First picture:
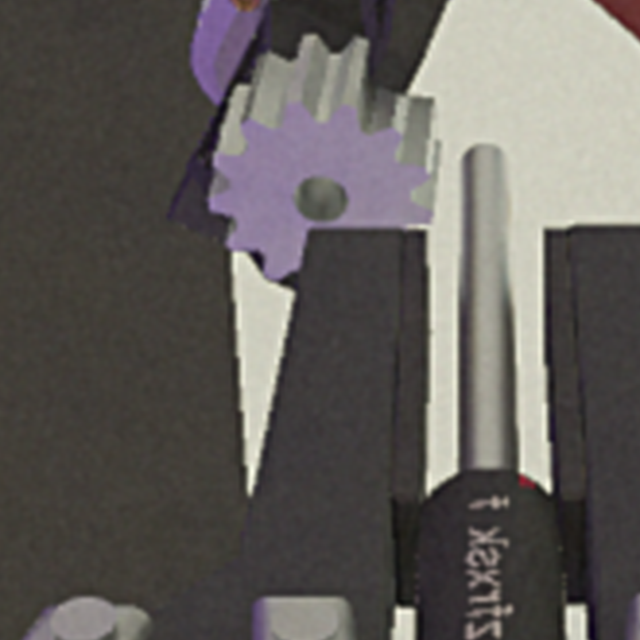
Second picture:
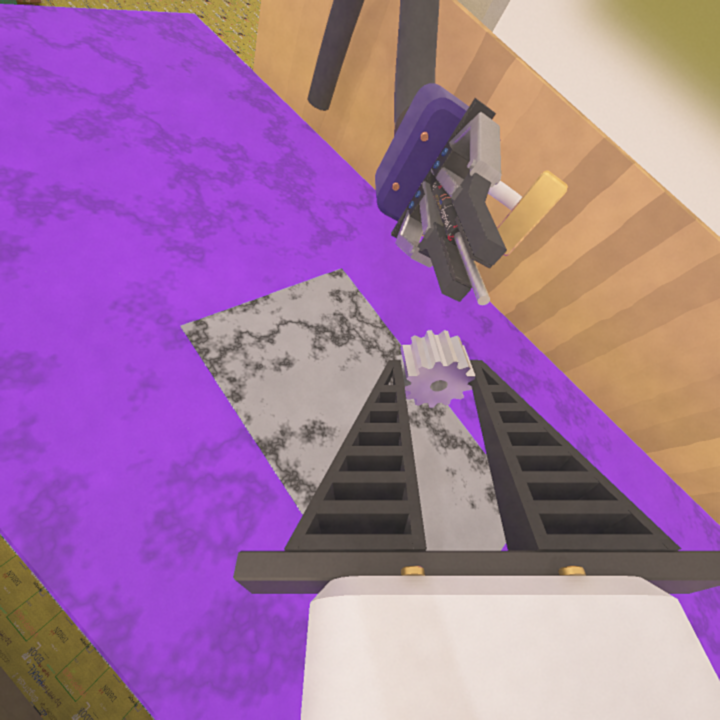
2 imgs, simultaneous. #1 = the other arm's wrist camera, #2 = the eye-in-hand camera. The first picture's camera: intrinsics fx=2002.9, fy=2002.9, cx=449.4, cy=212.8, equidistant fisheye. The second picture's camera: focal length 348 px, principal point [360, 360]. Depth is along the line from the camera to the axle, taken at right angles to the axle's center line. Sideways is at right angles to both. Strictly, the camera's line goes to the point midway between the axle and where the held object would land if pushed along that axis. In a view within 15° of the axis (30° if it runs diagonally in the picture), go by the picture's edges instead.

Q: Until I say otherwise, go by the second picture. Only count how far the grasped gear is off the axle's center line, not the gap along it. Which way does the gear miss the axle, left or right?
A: left
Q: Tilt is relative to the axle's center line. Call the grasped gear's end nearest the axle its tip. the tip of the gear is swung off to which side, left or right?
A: left
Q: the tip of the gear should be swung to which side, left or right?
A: right
